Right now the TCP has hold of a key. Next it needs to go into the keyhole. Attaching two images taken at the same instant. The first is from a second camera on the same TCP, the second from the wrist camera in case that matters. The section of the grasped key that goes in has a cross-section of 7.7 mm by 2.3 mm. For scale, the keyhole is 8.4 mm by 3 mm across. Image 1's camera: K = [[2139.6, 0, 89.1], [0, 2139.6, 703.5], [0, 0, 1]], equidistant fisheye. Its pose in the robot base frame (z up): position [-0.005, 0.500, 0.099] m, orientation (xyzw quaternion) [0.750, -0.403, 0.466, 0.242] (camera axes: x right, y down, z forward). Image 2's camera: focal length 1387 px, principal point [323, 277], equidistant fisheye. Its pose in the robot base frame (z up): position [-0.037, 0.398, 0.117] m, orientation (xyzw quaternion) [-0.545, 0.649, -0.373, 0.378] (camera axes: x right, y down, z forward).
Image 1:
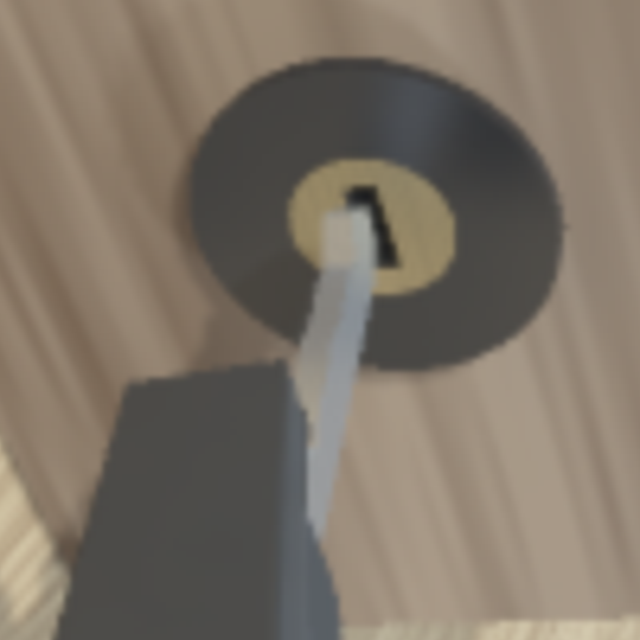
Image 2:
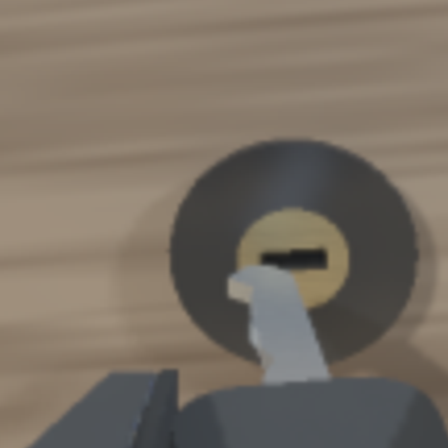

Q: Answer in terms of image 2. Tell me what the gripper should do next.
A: Swing the key's tail end 10° left, pivoting on its leading end. Turn it 5° counterclockwise, as seen from its tail end. Shift the key 4.4 mm right. Then push it straight in.
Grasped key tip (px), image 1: [354, 218]
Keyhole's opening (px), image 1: [372, 227]
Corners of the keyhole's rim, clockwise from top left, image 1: [340, 188], [375, 184], [403, 266], [368, 269]
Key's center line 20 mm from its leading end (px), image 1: [312, 419]
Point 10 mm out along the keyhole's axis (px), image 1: [347, 305]
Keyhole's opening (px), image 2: [293, 260]
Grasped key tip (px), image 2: [256, 274]
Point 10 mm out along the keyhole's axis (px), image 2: [291, 296]
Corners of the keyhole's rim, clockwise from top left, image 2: [258, 252], [326, 246], [328, 268], [260, 274]
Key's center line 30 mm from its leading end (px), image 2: [295, 397]
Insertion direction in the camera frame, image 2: [0.00, -0.44, 0.90]
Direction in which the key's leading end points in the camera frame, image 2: [-0.17, -0.42, 0.89]
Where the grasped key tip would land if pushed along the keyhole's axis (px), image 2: [258, 258]
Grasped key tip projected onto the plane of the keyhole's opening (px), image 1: [366, 184]
